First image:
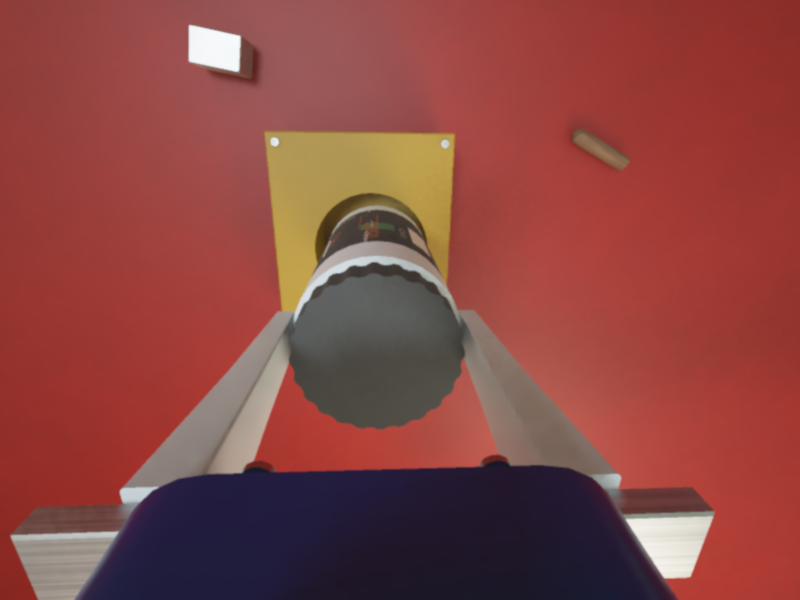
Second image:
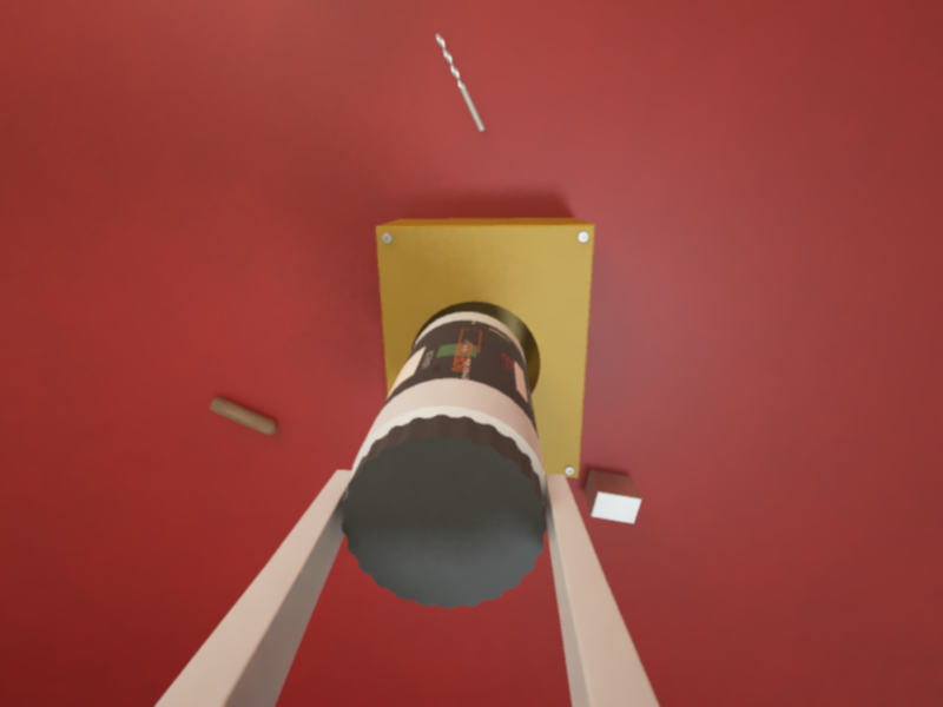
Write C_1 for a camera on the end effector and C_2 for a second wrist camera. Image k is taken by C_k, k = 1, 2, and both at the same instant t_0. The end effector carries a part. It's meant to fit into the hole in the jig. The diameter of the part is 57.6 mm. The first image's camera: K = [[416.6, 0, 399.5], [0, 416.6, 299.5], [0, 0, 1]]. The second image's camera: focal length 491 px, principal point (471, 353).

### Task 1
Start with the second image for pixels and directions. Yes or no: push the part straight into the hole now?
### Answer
Yes. It's lined up and straight, so slide it straight in.
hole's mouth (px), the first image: (371, 250)
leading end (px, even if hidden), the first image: (377, 254)
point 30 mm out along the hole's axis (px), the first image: (371, 264)
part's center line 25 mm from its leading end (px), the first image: (377, 266)
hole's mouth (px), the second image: (474, 365)
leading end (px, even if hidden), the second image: (467, 366)
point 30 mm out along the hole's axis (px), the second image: (472, 387)
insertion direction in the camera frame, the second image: [0.05, -0.31, 0.95]
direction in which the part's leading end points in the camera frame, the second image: [0.05, -0.32, 0.95]
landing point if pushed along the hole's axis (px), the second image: (468, 363)
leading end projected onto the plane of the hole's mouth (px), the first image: (377, 252)
